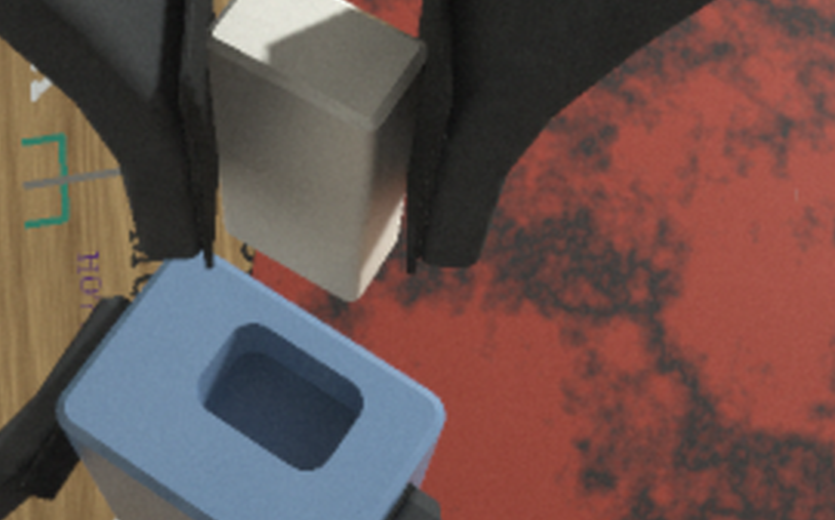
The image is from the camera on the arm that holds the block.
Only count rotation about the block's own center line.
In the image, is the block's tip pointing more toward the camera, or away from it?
Away

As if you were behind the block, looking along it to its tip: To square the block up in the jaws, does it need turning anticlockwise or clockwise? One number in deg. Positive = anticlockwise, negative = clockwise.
30

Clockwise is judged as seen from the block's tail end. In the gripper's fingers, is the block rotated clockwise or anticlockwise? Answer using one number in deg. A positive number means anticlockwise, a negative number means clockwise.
-30
